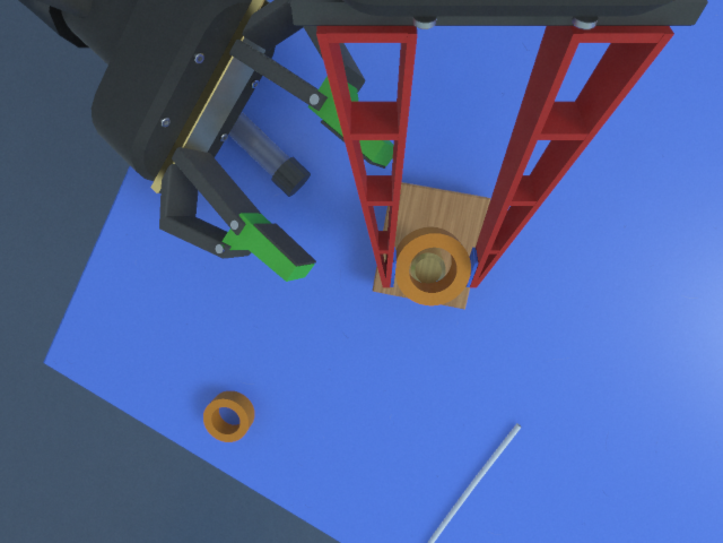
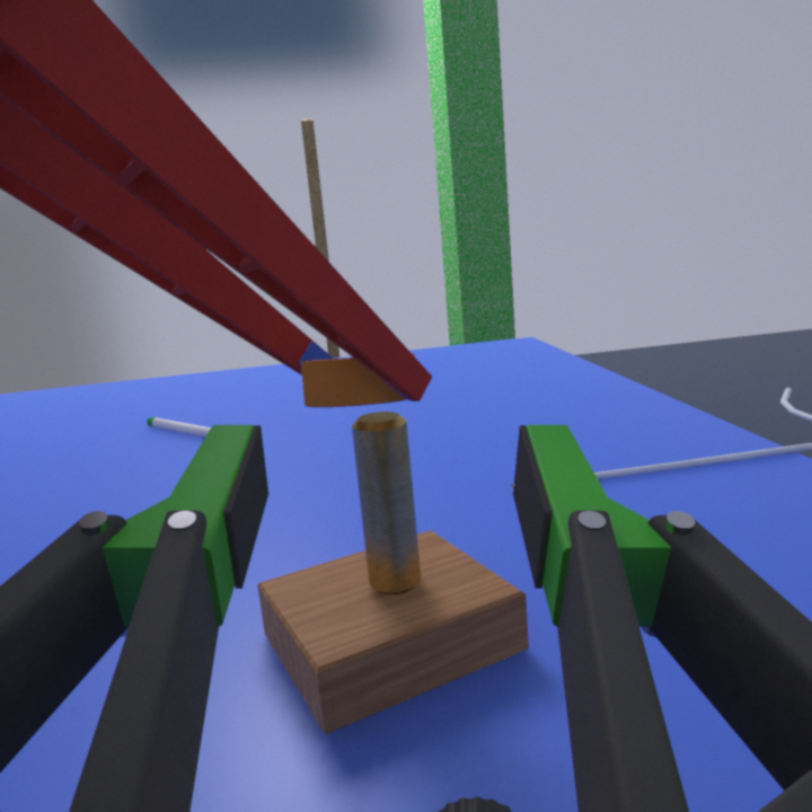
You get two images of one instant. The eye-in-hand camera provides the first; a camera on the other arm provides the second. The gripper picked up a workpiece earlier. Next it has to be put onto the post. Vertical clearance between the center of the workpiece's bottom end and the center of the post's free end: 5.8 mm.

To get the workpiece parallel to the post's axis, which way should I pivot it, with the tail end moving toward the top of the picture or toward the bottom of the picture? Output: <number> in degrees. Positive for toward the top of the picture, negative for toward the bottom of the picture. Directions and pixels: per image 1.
6
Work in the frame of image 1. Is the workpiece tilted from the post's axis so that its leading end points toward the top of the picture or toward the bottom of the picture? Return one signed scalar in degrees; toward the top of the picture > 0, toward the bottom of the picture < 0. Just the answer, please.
6
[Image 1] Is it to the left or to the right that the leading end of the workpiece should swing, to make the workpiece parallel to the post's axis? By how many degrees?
right, 7°
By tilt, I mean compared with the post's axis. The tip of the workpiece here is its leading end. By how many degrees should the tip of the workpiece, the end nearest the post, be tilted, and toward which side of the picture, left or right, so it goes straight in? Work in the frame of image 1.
7° to the right
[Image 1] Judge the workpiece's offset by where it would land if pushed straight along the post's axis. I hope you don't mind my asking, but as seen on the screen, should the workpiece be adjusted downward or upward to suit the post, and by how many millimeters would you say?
Downward, 5.4 mm
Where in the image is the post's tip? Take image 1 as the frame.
(428, 270)
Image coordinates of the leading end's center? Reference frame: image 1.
(428, 261)
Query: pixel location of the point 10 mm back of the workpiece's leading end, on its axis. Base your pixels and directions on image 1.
(432, 268)
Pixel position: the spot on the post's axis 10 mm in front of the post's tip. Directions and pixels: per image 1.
(428, 275)
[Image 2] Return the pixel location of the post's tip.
(378, 416)
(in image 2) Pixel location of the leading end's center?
(361, 401)
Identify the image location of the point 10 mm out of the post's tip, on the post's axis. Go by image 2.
(375, 383)
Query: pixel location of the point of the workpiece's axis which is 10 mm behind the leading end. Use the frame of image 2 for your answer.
(358, 366)
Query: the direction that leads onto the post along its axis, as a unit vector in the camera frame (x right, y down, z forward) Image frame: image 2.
[0.09, 0.97, 0.22]
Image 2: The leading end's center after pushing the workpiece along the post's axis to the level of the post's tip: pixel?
(363, 421)
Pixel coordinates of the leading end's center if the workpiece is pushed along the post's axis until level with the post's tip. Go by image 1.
(428, 259)
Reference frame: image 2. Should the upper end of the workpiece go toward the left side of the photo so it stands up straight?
Yes
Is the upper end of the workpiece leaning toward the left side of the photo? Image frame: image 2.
No
